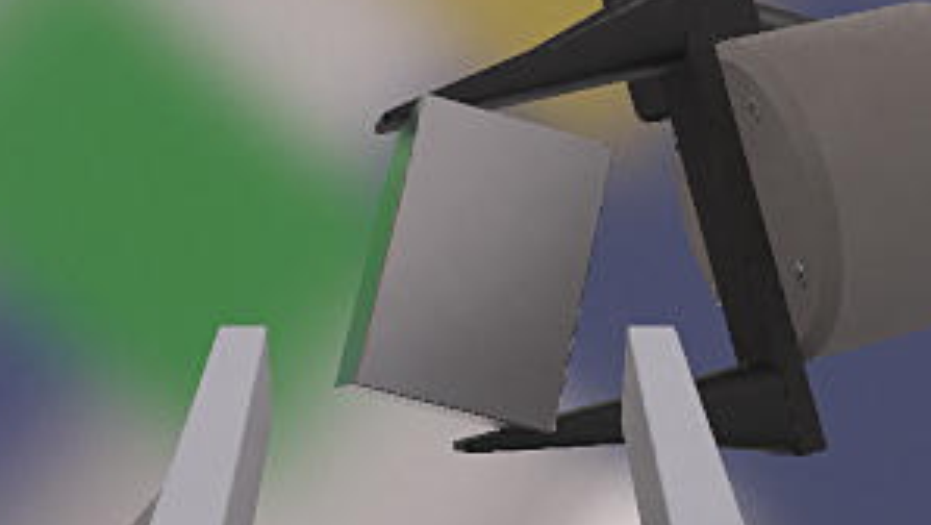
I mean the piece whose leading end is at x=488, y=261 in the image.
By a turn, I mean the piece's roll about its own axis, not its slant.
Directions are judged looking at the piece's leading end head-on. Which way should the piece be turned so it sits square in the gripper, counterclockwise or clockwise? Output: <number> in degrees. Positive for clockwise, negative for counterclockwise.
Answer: -28

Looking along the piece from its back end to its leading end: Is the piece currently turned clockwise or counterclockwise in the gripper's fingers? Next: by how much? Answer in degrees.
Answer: Counterclockwise, 28°

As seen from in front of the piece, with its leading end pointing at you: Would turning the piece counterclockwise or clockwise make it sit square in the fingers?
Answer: Counterclockwise
